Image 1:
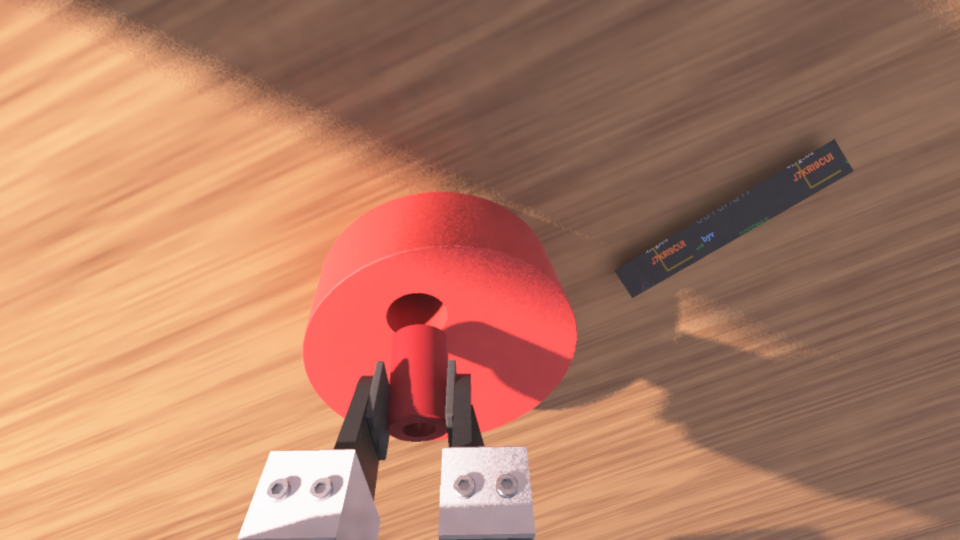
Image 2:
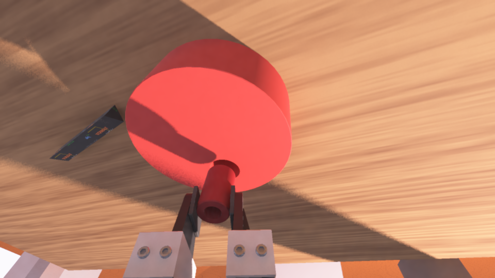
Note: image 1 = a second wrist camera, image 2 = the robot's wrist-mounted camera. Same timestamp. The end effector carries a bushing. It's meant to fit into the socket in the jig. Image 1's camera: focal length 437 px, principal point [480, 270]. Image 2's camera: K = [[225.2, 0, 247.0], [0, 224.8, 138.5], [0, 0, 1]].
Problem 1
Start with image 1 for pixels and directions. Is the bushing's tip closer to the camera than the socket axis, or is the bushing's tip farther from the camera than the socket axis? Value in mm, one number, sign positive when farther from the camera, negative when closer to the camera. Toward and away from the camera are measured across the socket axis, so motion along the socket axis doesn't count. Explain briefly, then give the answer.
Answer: Image 1: tip at [420, 340], socket at [417, 316]
Image 2: tip at [221, 176], socket at [224, 169]
Let g be the gap along the axis, d the offset away from image 1's camera, and s the offset to the right in image 1
s ≈ 0.7 mm
In image 1 it looks 7.3 mm out along the axis: 0.66 g + 0.75 d = 7.3
In image 2 it looks 4.0 mm out along the axis: 0.78 g - 0.62 d + 0.09 s = 4.0
Solving: g = 7.5 mm, d = 3.1 mm
Final answer: 3.1

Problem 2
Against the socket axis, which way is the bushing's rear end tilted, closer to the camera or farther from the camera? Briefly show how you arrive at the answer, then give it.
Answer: If it were straight, the bushing would be seen about 44° from end-on
It's seen about 56° from end-on
Its rear end leans 56 - 44 = 12° farther from the camera, so its tip points closer to the camera
Final answer: Farther

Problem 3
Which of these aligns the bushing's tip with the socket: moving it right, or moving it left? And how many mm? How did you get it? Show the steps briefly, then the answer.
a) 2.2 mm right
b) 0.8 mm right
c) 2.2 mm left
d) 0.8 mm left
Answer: Tip at [420, 340], socket at [417, 316]
Gap along the axis ≈ 7.5 mm
Pushed straight in, it lands at [419, 323]
Its miss has a component of 2.4 px right
Scale that way ≈ 3.19 px/mm
Offset = 2.4 / 3.19 = 0.8 mm
Final answer: d
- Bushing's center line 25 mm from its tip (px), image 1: [418, 419]
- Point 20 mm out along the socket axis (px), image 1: [418, 364]
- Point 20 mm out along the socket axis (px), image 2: [218, 197]
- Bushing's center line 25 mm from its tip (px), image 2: [213, 208]
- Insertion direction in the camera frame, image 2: [0.10, -0.67, 0.74]
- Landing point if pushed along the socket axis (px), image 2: [223, 166]

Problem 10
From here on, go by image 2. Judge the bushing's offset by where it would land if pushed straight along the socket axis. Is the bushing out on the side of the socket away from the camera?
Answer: No

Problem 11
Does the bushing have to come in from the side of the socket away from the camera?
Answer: No
